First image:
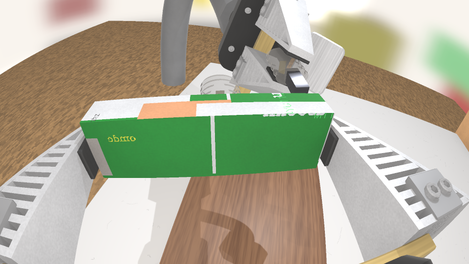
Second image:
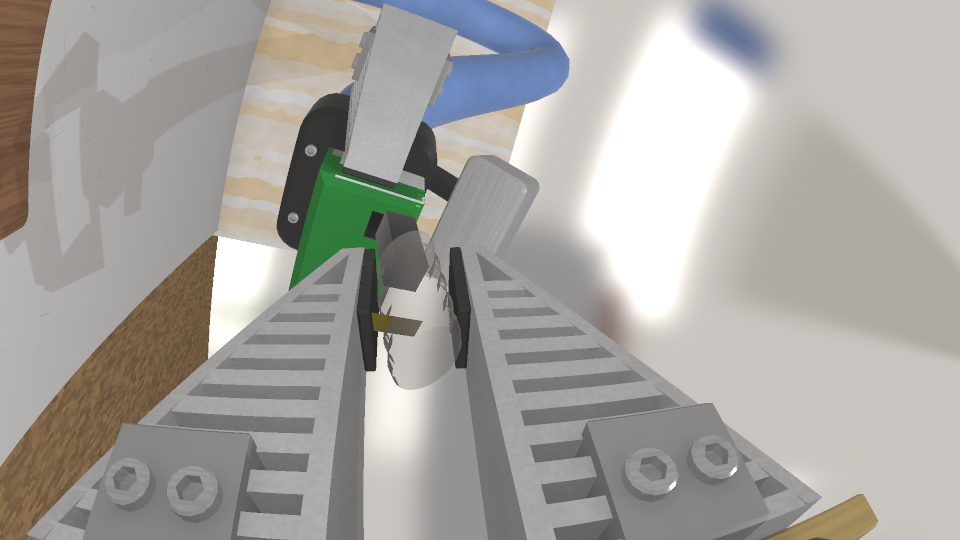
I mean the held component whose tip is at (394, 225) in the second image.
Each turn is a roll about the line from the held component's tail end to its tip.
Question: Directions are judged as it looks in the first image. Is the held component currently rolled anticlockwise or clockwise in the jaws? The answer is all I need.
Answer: Anticlockwise
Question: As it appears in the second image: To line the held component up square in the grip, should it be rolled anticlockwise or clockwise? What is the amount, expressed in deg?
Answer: 24 deg anticlockwise
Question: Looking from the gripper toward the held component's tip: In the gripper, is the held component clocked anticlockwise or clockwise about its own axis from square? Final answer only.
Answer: Clockwise
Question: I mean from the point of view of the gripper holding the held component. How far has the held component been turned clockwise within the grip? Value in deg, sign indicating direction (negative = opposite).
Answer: 24
